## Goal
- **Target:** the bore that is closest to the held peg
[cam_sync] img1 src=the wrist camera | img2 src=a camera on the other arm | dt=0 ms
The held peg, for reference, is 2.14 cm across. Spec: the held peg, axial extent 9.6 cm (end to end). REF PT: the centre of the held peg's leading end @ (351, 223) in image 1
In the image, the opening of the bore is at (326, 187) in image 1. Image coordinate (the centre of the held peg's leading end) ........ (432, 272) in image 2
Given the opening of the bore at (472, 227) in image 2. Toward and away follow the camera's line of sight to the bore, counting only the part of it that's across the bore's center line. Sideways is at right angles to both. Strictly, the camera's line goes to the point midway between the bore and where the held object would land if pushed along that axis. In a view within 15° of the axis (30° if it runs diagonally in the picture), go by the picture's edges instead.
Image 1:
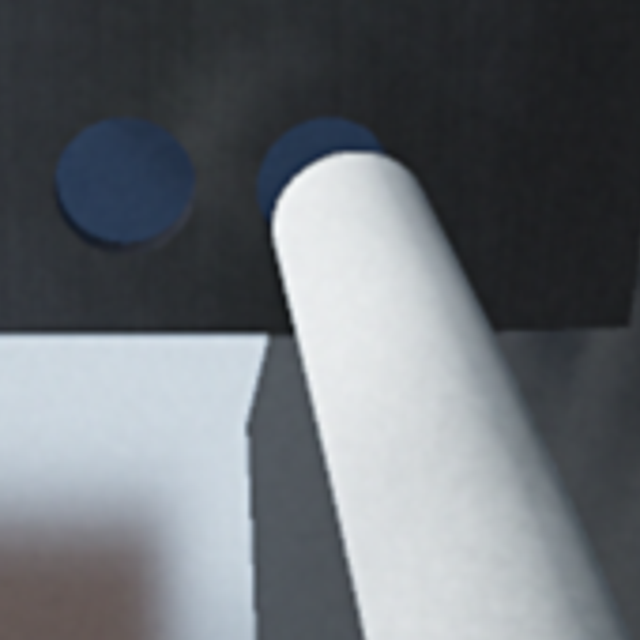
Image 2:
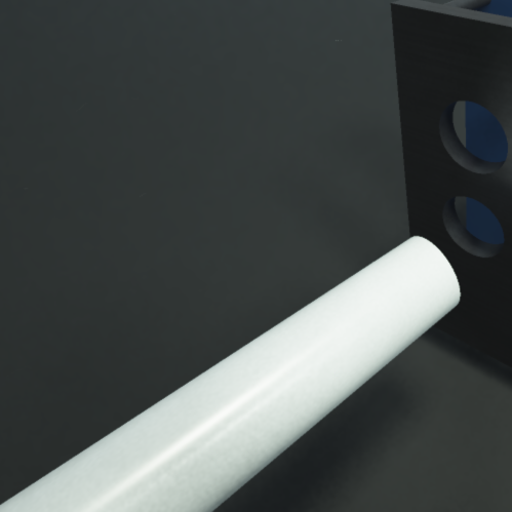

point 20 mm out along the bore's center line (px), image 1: (351, 224)
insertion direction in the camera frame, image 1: [0.01, -0.27, 0.96]

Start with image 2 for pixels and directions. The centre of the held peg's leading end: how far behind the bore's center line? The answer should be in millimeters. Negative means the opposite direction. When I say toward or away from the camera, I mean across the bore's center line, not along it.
0

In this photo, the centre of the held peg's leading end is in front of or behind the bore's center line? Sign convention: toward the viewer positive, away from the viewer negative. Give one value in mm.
0
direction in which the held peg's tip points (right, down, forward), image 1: [0.00, -0.47, 0.88]
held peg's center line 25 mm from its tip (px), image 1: (389, 326)
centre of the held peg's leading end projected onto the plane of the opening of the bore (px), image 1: (326, 186)
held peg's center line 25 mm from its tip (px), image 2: (349, 333)
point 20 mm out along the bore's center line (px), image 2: (432, 271)
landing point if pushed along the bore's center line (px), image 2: (472, 227)

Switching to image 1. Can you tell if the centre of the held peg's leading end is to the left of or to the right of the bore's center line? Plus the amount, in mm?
0 mm
